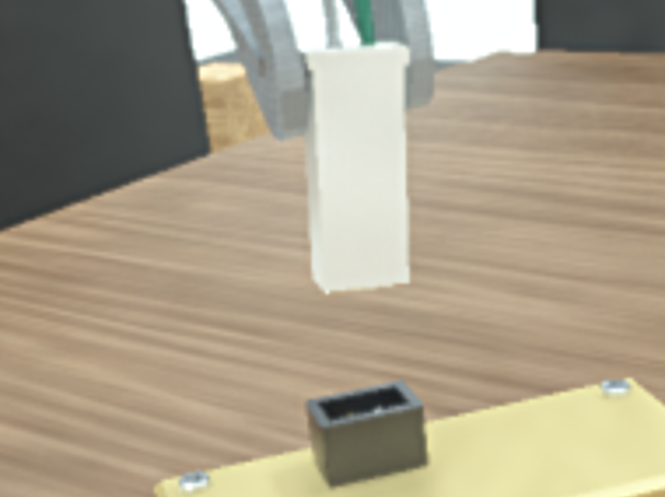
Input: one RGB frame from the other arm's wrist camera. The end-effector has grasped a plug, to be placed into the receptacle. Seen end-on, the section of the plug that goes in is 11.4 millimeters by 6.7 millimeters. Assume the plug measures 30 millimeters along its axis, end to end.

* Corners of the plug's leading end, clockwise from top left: [312, 280], [394, 272], [409, 284], [324, 294]
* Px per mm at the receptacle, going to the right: 7.0
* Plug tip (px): [360, 282]
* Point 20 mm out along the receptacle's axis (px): [347, 268]
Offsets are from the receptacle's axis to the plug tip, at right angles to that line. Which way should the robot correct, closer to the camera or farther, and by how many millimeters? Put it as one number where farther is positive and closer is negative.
+5.5 mm
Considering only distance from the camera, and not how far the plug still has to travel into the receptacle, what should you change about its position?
Move it farther from the camera
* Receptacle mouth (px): [363, 403]
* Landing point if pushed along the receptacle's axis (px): [376, 417]
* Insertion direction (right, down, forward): [0.10, 0.88, 0.46]
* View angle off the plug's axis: 74°
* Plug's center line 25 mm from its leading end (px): [352, 88]
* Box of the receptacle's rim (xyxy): [316, 385, 411, 421]
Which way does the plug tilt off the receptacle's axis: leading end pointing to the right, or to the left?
Left
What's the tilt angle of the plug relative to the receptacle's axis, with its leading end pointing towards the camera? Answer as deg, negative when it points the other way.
+3
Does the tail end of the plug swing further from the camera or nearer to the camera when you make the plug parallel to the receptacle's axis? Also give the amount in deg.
Nearer, 3°
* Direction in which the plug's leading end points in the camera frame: [0.03, 0.91, 0.42]
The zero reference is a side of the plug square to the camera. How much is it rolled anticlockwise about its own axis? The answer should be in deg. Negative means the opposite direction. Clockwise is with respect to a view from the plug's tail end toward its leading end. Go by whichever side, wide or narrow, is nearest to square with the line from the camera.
+15
